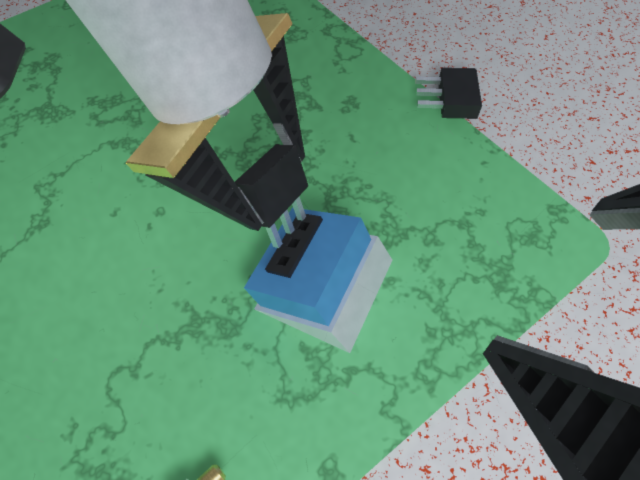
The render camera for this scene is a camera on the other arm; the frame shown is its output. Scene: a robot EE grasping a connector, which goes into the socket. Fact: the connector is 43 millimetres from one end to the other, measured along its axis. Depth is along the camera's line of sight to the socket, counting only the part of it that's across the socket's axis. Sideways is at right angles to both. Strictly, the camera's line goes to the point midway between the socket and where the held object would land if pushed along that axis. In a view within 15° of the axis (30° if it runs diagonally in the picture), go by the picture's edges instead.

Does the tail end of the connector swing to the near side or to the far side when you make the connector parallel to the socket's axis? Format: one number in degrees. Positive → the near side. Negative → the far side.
8
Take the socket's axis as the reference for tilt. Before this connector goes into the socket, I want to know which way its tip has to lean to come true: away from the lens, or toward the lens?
Away from the lens
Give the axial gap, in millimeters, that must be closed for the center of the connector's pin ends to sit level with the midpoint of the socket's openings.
5 mm
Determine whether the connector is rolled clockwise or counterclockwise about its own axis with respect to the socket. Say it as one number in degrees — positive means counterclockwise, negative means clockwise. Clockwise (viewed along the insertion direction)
0
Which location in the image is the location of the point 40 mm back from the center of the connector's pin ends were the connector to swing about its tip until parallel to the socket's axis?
[256, 181]
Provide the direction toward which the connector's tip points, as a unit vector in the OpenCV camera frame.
[0.25, 0.77, 0.59]
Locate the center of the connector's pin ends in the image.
[290, 231]
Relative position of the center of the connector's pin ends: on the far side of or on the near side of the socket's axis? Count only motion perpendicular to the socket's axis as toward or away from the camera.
far side
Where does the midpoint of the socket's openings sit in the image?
[293, 242]
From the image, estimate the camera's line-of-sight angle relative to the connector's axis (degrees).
56 degrees
